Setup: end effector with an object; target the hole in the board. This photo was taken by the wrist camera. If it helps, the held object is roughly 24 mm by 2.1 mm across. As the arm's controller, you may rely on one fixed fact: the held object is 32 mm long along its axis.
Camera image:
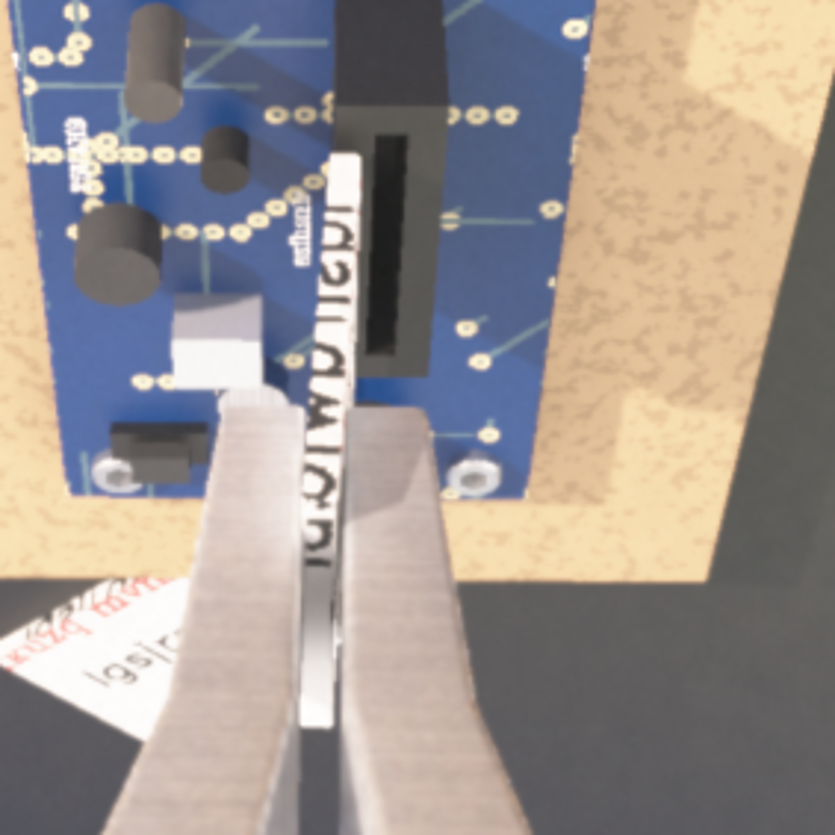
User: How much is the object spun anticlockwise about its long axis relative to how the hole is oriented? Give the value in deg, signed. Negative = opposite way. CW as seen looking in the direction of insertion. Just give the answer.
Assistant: 0

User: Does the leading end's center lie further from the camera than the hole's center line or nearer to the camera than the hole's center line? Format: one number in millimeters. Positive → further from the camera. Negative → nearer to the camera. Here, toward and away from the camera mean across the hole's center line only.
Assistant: +0.4

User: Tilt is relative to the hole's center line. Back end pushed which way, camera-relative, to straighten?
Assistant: Away from the camera.

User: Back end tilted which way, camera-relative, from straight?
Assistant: Toward the camera.

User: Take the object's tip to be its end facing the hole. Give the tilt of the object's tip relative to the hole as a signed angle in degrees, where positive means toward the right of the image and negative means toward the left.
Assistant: +4°

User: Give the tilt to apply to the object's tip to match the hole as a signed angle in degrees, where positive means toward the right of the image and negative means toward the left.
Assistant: -4°

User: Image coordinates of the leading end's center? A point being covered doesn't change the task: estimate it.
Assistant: [342, 275]

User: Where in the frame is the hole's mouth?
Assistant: [385, 250]

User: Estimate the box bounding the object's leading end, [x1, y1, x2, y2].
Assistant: [326, 152, 360, 386]

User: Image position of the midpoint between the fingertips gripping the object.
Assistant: [323, 486]

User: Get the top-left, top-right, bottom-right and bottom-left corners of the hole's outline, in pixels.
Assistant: [374, 133], [408, 134], [395, 355], [364, 355]

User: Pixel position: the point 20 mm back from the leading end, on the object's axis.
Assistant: [327, 478]

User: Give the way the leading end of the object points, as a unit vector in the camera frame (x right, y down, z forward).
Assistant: [0.08, -0.70, 0.71]

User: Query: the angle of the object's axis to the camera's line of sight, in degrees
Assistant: 44

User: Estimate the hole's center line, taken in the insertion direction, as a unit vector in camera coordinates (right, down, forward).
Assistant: [0.01, -0.75, 0.66]

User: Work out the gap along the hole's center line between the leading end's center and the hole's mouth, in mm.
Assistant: 2.1

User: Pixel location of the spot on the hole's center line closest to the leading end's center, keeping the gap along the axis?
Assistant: [386, 270]

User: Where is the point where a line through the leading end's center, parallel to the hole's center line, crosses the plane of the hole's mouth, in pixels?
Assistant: [342, 255]

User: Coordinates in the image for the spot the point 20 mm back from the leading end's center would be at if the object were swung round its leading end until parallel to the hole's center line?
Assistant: [346, 491]
